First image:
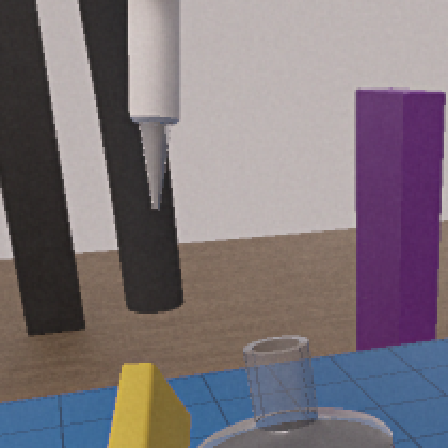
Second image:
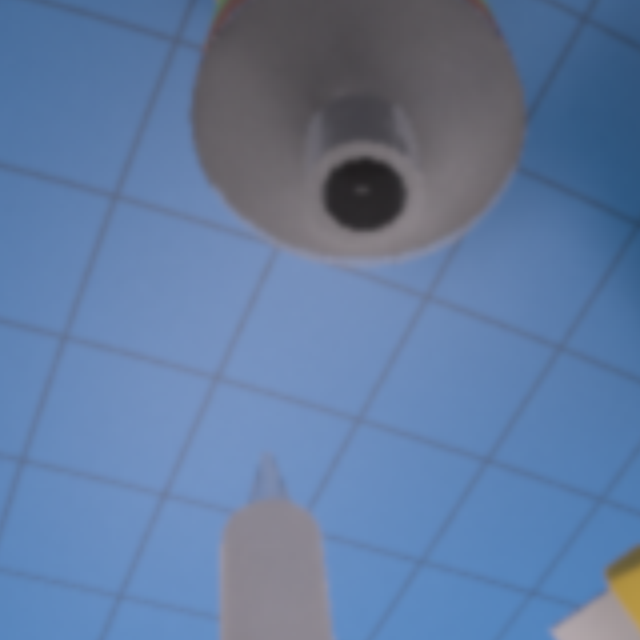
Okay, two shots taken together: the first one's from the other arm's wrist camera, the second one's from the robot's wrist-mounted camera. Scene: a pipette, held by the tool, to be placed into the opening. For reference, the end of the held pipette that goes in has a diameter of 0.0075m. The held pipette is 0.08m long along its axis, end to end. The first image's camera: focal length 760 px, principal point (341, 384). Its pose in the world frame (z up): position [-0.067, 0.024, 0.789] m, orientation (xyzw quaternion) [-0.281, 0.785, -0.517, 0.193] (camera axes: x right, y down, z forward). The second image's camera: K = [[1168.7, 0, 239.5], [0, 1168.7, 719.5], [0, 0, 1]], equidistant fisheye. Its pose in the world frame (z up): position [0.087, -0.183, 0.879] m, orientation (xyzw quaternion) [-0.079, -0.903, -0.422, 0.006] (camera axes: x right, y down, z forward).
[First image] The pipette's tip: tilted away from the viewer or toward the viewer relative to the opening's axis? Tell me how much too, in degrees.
Toward, 2°
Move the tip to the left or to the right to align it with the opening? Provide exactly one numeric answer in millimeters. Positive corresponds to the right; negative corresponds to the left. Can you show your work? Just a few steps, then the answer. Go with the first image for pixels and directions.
Tip at (156, 209), opening at (275, 345)
Gap along the axis ≈ 38.1 mm
Pushed straight in, it lands at (184, 359)
Its miss has a component of 92.6 px to the left
Scale that way ≈ 3.88 px/mm
Offset = 92.6 / 3.88 = 23.9 mm
=> 23.9
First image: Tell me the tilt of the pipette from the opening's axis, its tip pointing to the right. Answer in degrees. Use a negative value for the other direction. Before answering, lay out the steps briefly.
Tip at (156, 209)
30 mm back along its center line: (154, 77)
If it were straight, that would be at (131, 77)
The difference has a component of 22.9 px to the right
At about 4.4 px/mm, that's 22.9 / 4.4 = 5.2 mm
Its rear end leans asin(5.2 / 30) = 10° that way, so its tip points to the left
=> -10
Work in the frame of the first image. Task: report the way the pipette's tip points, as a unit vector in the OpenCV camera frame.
[-0.05, 0.97, 0.25]
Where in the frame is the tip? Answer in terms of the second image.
(267, 456)
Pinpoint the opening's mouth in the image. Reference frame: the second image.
(364, 195)
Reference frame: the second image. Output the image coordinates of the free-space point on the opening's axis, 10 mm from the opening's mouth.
(366, 224)
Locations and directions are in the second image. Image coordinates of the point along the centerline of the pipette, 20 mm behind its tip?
(271, 537)
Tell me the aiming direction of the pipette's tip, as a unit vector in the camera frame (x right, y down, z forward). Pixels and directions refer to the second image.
[0.00, -0.66, 0.75]
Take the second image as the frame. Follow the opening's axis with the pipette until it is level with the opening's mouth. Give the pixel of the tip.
(276, 308)
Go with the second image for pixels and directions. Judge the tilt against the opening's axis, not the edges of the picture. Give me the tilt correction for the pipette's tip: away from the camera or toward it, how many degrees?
Toward the camera, 9°
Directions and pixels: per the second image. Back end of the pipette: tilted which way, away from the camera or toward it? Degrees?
Toward the camera, 9°
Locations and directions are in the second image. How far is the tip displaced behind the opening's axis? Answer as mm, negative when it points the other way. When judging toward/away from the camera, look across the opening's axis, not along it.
20.0
